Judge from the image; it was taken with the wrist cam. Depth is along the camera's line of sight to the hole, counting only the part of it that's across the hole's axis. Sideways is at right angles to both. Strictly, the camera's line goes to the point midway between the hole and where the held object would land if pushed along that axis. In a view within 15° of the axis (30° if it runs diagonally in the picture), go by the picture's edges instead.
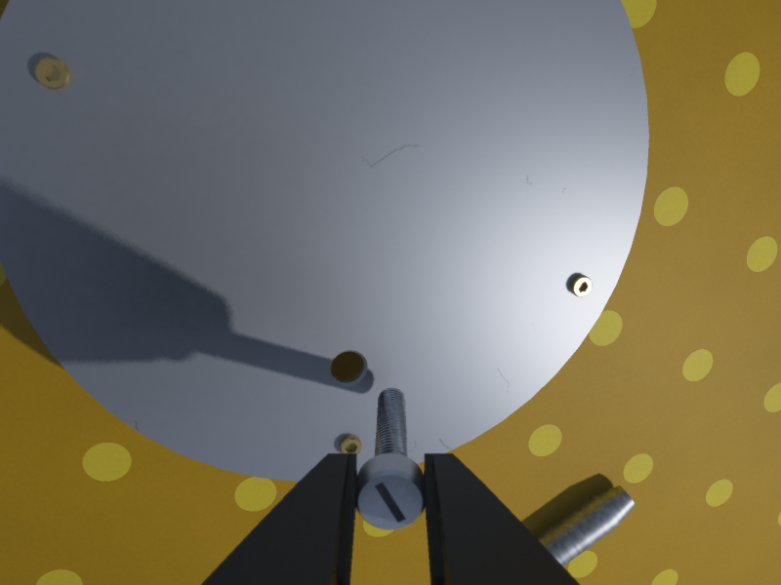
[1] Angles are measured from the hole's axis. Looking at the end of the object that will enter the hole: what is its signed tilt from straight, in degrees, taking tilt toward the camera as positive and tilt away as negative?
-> -8°

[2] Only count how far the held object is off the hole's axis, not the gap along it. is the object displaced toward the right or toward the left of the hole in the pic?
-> toward the right

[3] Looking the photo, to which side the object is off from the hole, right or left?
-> Right

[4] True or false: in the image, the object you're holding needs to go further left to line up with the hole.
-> True

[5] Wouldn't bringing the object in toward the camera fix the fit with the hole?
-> Yes

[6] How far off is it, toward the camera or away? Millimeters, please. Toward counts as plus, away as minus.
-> -7 mm

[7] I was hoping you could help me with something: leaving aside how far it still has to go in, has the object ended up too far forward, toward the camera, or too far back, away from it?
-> back

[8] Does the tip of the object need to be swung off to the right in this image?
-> No.

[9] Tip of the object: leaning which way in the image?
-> Right

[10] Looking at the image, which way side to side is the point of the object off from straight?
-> Right
